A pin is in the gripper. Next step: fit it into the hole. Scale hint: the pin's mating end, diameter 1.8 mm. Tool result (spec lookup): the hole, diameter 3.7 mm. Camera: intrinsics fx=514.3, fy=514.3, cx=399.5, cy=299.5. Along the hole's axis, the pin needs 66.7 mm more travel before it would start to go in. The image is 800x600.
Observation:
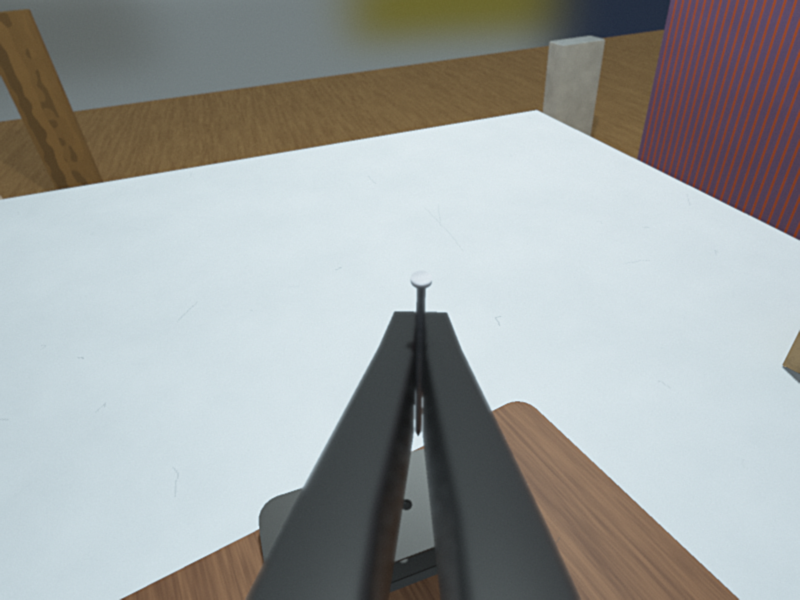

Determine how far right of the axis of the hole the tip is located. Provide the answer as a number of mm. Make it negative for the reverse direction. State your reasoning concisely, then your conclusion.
Tip at (418, 436), hole at (406, 504)
Gap along the axis ≈ 66.7 mm
Pushed straight in, it lands at (415, 536)
Its miss has a component of 9.7 px right
Scale that way ≈ 2.77 px/mm
Offset = 9.7 / 2.77 = 3.5 mm
Answer: 3.5
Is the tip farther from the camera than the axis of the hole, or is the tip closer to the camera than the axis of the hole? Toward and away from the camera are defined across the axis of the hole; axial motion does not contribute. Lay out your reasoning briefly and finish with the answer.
Tip at (418, 436), hole at (406, 504)
Gap along the axis ≈ 66.7 mm
Pushed straight in, it lands at (415, 536)
Its miss has a component of 32.0 px closer to the camera
Scale that way ≈ 2.78 px/mm
Offset = 32.0 / 2.78 = 11.5 mm
Answer: Closer
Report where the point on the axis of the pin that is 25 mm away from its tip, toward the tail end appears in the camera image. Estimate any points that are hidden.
(419, 378)
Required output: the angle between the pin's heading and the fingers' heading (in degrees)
68
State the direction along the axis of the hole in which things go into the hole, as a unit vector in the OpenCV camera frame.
[0.01, 0.72, 0.70]
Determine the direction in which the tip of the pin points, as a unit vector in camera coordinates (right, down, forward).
[0.01, 0.71, 0.70]
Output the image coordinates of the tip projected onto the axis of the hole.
(405, 399)
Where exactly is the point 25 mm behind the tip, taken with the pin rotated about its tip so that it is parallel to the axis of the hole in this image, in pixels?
(419, 377)
